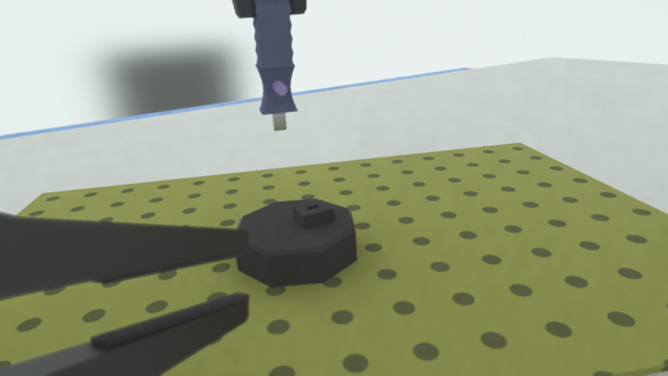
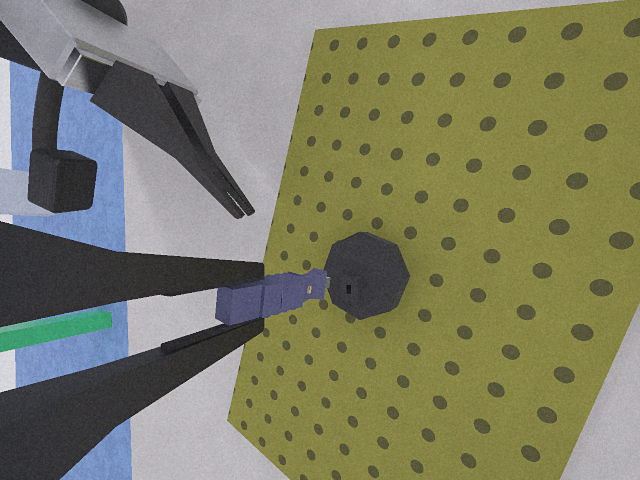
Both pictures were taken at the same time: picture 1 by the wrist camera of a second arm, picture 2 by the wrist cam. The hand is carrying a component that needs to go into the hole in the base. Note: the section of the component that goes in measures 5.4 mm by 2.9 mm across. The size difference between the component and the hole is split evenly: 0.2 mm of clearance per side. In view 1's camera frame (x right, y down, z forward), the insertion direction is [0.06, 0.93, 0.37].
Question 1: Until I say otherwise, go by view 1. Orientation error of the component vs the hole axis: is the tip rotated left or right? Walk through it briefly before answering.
Tip at (279, 129)
50 mm back along its center line: (270, 5)
If it were straight, that would be at (267, 5)
The difference has a component of 3.7 px right
At about 2.57 px/mm, that's 3.7 / 2.57 = 1.4 mm
Its tail end leans asin(1.4 / 50) = 2° that way, so its tip points left
=> Left
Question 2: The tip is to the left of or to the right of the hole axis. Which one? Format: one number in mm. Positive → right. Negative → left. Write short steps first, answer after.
Tip at (279, 129), hole at (313, 207)
Gap along the axis ≈ 37.2 mm
Pushed straight in, it lands at (288, 207)
Its miss has a component of 25.0 px left
Scale that way ≈ 2.16 px/mm
Offset = 25.0 / 2.16 = 11.6 mm
=> -11.6
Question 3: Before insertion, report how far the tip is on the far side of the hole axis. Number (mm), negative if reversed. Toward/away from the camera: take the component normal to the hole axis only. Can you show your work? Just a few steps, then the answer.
View 1: tip at (279, 129), hole at (313, 207)
View 2: tip at (327, 281), hole at (348, 289)
Let g be the gap along the axis, d the offset away from view 1's camera, and s the offset to the right in view 1
s ≈ -11.6 mm
In view 1 it looks 34.9 mm out along the axis: 0.91 g + 0.41 d + 0.01 s = 34.9
In view 2 it looks 9.3 mm out along the axis: 0.47 g - 0.66 d + 0.58 s = 9.3
Solving: g = 37.4 mm, d = 2.4 mm
=> 2.4
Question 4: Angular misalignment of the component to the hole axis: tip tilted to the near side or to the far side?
Far side
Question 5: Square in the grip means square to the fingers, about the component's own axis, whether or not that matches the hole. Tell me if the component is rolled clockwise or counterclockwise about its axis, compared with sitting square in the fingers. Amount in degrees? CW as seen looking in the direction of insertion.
Can't tell exactly from this view: probably between 31° clockwise and 1° clockwise. A closer look or another angle would help.
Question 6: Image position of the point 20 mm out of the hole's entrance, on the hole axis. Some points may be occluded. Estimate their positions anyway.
(309, 166)
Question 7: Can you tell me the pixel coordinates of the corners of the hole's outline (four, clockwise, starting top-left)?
(305, 207), (317, 204), (320, 207), (308, 209)
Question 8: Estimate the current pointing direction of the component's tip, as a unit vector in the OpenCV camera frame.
[0.02, 0.90, 0.43]
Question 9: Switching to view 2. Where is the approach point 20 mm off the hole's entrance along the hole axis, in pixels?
(333, 294)
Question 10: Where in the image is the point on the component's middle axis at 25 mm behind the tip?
(297, 288)
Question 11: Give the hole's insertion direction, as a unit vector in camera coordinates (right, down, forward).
[0.53, 0.00, 0.85]
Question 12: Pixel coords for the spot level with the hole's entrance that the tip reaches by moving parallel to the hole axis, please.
(357, 274)
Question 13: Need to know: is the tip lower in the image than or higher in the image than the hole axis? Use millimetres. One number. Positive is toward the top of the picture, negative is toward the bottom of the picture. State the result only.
7.5
